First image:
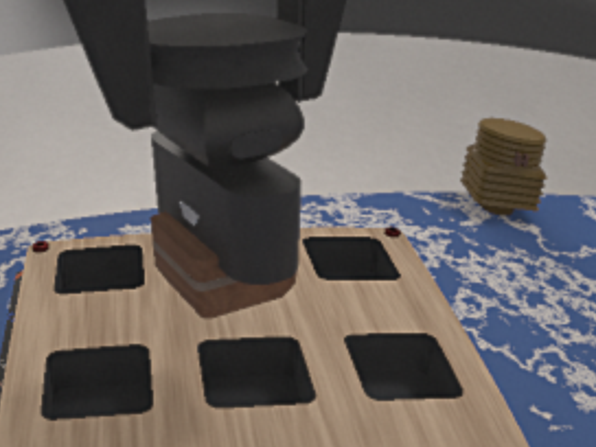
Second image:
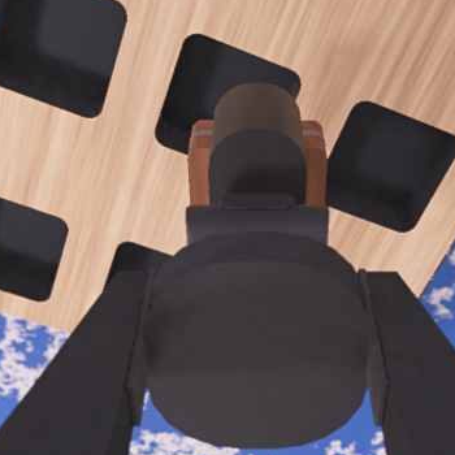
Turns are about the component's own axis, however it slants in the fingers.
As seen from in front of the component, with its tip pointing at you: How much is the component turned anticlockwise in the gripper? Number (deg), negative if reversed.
0.0

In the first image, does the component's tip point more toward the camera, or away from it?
away
